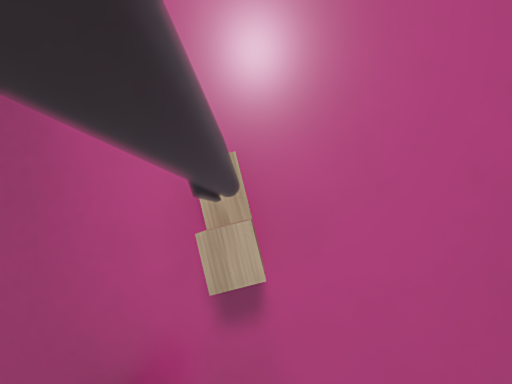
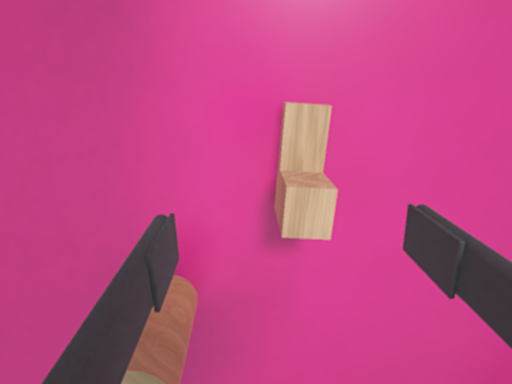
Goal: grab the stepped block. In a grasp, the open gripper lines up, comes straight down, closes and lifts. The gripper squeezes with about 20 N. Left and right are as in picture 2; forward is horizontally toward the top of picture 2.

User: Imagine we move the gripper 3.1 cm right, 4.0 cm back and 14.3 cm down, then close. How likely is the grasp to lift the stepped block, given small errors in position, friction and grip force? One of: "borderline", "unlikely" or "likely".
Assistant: likely
